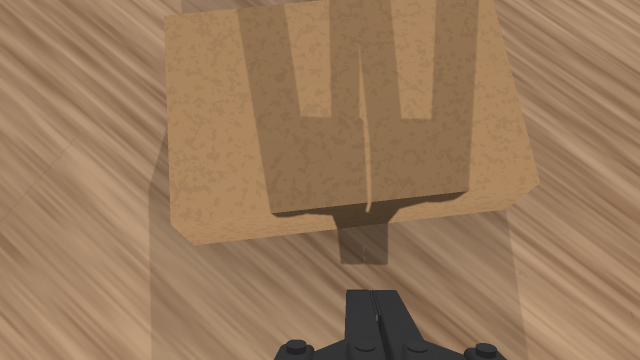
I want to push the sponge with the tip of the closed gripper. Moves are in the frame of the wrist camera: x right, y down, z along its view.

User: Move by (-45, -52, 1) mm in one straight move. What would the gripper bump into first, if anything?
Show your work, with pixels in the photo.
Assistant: Path of the gripper's tip: (371, 310) to (223, 140)
Height above the table: 14 mm to 29 mm
After 30 mm, a finger hits the sponge at (283, 216).
Answer: The sponge

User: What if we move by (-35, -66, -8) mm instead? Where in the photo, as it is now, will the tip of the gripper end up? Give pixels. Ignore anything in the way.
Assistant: (252, 88)

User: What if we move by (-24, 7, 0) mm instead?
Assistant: (292, 334)

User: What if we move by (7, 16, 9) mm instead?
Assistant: (391, 353)
